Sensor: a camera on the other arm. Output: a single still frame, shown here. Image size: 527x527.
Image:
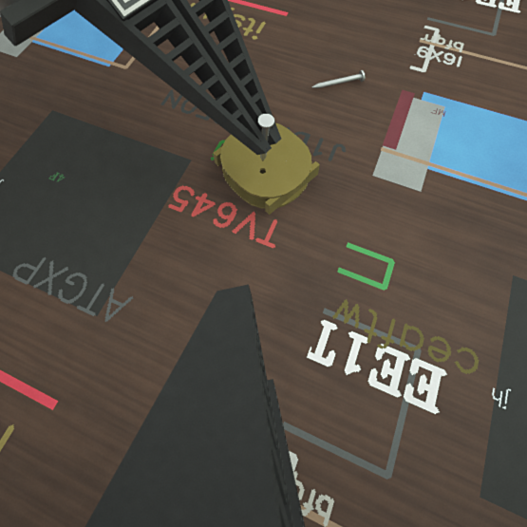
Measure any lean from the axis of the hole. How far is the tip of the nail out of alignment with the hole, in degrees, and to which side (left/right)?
3 degrees, left
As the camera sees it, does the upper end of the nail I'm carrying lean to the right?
Yes
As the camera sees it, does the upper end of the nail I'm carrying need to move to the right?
No
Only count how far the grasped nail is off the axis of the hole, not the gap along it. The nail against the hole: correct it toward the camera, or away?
away
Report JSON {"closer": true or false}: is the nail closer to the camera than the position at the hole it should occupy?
{"closer": true}
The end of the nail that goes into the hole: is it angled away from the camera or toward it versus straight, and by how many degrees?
Away from the camera, 3°
